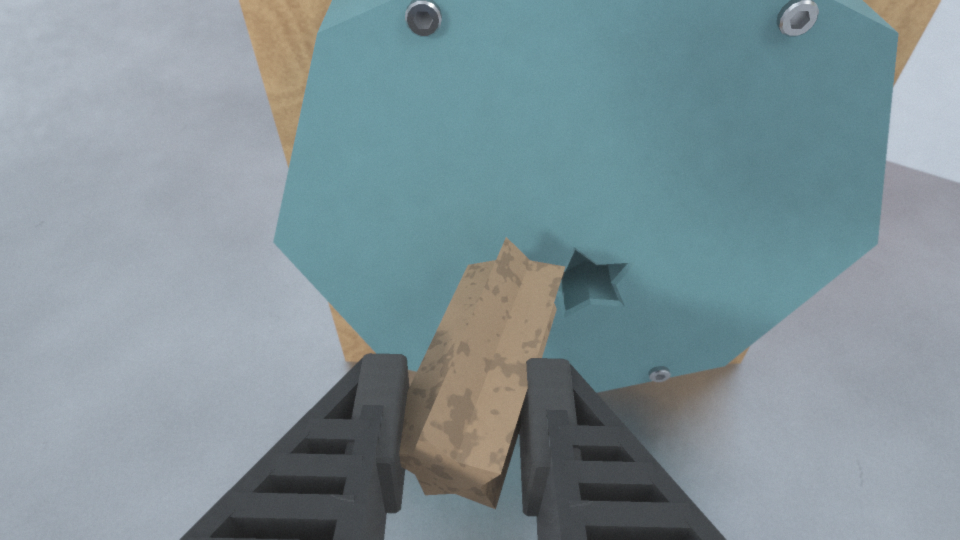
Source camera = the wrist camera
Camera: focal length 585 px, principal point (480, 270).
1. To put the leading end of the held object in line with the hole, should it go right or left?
Right
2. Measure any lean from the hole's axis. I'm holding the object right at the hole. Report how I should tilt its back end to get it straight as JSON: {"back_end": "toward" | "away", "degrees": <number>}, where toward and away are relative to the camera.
{"back_end": "away", "degrees": 4}
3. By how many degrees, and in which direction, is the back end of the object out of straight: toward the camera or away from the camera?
4°, toward the camera
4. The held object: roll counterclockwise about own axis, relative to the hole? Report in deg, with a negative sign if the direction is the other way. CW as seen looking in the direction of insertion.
-2
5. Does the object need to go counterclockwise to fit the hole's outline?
Yes
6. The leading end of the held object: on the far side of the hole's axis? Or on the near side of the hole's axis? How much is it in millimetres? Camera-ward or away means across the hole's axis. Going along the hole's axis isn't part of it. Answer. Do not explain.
Near side, 14.4 mm
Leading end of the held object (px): (518, 277)
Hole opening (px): (585, 285)
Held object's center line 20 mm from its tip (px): (485, 363)
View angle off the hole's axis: 49°
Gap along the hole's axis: 9.3 mm
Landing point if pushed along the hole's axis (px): (516, 242)
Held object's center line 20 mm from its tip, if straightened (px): (523, 369)
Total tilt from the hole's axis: 17°
